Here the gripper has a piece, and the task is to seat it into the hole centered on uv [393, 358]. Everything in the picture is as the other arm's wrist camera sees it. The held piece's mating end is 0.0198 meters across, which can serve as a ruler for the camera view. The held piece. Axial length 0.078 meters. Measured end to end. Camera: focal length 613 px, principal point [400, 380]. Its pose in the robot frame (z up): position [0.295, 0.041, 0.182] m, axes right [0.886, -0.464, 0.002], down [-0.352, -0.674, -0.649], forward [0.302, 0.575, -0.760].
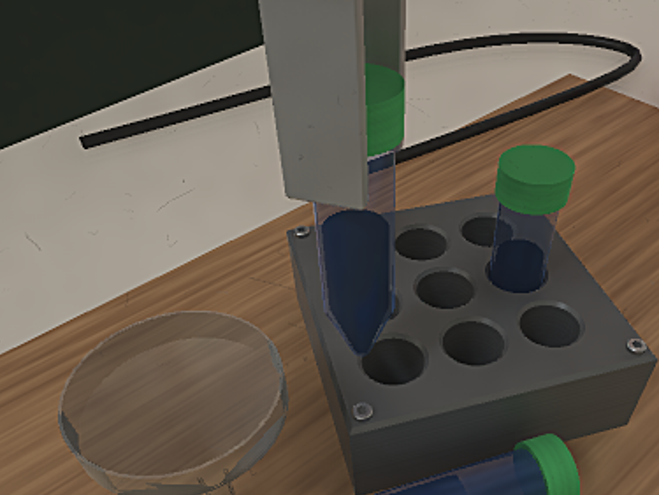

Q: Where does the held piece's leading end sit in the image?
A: [361, 351]
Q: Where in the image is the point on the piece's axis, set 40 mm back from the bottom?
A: [355, 237]
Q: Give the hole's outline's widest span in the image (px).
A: 64 px
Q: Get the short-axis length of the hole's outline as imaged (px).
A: 47 px
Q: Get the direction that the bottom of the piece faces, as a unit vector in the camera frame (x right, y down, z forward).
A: [-0.01, 0.68, 0.73]
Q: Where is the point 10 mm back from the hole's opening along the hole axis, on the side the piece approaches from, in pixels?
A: [392, 336]
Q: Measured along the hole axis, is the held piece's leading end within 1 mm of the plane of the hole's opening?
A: No
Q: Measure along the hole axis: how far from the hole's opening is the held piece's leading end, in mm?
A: 10 mm
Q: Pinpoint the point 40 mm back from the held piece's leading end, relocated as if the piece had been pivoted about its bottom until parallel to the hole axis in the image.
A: [353, 242]
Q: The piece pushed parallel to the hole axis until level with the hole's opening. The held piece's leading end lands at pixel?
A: [362, 373]
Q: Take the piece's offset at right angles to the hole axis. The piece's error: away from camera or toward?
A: Toward the camera.
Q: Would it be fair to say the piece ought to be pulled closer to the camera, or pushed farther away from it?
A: pushed
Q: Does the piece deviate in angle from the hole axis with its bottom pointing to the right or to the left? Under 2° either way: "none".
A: none
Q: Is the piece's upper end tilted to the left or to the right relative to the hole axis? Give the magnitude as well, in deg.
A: Right, 1°
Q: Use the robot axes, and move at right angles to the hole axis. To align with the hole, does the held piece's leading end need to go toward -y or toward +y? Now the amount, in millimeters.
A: +y, 1 mm
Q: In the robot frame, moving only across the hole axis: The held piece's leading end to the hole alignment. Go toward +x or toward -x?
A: +x
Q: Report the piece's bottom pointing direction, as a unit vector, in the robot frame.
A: [-0.03, -0.04, -1.00]
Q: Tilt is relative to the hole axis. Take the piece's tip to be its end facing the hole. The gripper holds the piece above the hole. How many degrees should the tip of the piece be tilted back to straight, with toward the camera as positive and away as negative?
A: -3°
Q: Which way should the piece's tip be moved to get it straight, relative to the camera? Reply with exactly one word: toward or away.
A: away
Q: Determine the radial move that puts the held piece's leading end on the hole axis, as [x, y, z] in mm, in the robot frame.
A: [11.3, 1.3, 0.0]
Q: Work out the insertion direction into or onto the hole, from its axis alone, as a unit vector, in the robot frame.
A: [0.00, 0.00, -1.00]
